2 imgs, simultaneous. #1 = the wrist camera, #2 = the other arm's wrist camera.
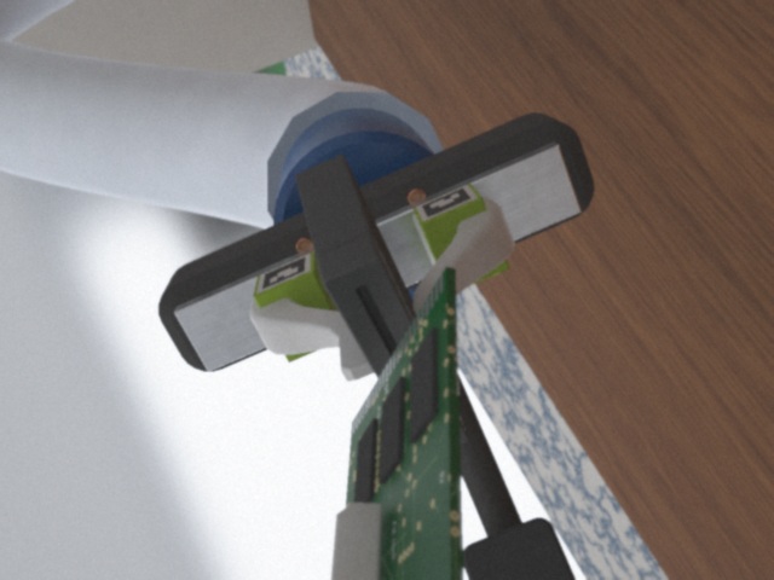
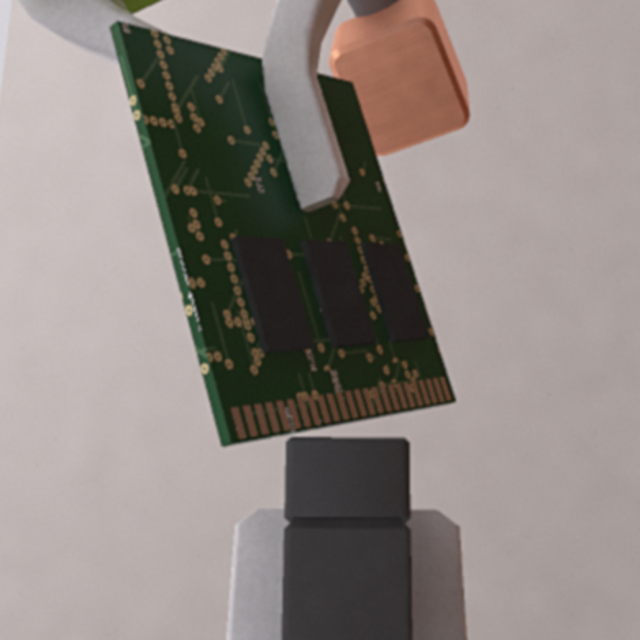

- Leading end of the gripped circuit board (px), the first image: (397, 354)
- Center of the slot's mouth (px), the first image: (405, 371)
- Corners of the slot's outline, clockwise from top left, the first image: (354, 289), (365, 284), (446, 438), (437, 442)
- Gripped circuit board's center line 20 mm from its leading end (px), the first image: (393, 453)
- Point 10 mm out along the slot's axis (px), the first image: (418, 409)
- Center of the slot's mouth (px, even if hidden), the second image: (347, 469)
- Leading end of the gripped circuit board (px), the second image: (356, 421)
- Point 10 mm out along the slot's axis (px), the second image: (348, 384)
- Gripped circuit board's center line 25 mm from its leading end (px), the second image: (303, 244)
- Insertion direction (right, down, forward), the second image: [-0.01, 0.95, -0.30]
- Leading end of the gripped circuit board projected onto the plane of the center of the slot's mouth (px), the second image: (356, 480)
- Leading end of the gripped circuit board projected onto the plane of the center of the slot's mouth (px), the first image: (387, 326)
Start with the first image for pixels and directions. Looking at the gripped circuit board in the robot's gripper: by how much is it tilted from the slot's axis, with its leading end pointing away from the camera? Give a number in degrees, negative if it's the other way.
-5.2
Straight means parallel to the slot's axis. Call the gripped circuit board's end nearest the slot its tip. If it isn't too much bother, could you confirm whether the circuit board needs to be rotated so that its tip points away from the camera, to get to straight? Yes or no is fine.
Yes
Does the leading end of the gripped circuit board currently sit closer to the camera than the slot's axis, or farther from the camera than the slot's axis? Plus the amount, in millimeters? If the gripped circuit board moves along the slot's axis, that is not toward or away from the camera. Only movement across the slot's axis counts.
14 mm closer
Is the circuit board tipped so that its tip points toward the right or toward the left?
Its tip points toward the right.
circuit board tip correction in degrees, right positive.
-16.6
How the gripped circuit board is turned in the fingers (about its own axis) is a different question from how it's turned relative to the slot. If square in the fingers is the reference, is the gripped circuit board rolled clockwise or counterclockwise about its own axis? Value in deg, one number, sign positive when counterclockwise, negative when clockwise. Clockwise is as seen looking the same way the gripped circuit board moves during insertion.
-18.5
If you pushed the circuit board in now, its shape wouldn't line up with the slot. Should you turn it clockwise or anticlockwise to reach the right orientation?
Turn it anticlockwise.
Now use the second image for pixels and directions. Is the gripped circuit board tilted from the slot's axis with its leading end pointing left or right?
Right
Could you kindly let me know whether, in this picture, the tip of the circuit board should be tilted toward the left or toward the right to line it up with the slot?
The tip should be tilted toward the left.
